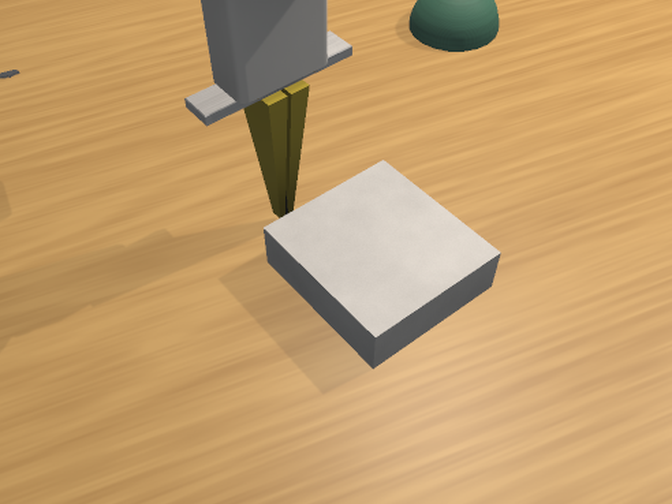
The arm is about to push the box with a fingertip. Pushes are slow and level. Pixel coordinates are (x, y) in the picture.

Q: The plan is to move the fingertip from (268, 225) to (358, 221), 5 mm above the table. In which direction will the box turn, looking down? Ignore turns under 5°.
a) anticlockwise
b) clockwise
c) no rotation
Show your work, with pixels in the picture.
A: In the picture, it goes mostly right.
The center of mass is at (378, 257). Projected to the push's height, it's at (377, 267).
The push's line passes above the center of mass.
Pushing right, above the center of mass, turns it clockwise.
Answer: b
